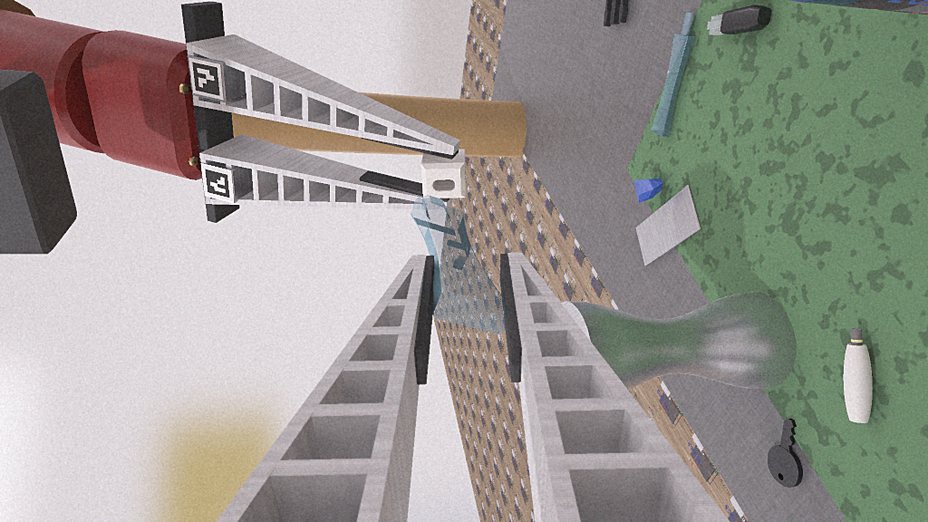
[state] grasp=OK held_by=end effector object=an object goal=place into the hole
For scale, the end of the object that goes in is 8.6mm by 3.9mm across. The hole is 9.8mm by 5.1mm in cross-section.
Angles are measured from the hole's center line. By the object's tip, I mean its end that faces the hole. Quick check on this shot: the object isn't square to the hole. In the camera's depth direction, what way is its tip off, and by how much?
Away from the camera, 6°

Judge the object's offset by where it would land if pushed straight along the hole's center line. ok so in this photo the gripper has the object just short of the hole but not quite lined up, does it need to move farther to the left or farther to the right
farther to the right

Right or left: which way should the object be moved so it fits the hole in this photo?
right

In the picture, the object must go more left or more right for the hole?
More right

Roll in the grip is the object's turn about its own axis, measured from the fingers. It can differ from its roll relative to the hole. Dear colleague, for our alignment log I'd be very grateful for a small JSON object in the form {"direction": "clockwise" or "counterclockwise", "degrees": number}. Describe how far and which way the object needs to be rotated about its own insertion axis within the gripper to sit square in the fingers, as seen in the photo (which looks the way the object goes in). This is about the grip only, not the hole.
{"direction": "counterclockwise", "degrees": 22}

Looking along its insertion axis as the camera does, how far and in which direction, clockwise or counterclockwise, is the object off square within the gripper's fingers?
It's 22° clockwise off square in the fingers.

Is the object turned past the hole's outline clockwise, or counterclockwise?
clockwise

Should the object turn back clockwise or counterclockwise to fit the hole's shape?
counterclockwise

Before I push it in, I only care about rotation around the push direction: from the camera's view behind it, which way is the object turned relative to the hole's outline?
Clockwise

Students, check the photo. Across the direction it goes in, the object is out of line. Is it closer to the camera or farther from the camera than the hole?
Closer

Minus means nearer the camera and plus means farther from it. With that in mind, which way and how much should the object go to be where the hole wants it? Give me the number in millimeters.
+2.1 mm

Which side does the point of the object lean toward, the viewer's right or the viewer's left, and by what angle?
The viewer's left, 9°

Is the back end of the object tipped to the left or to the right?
right

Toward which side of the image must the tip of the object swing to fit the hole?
Right
